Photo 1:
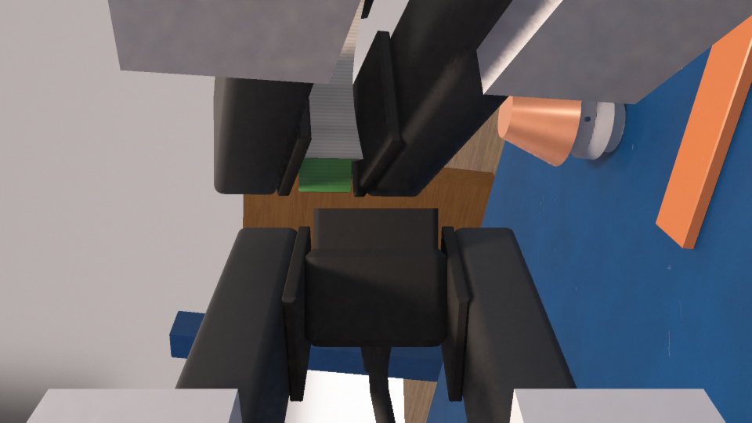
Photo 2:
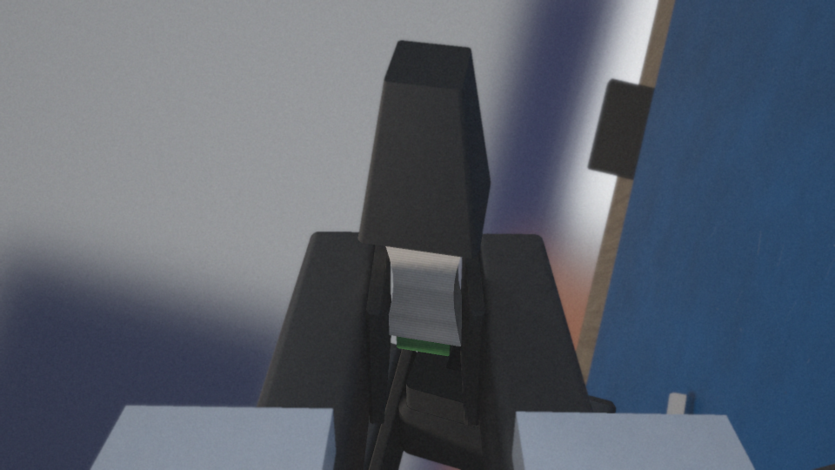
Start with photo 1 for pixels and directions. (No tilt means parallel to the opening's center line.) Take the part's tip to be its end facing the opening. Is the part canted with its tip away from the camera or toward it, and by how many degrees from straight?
Tip away from the camera, 2°

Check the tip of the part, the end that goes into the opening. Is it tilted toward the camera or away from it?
Away from it

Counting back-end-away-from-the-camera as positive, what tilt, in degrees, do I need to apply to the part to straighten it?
2 degrees

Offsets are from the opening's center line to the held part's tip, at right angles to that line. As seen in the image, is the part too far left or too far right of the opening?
Too far left

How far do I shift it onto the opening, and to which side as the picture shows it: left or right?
9.6 mm to the right

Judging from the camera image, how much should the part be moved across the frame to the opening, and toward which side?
9.6 mm toward the right
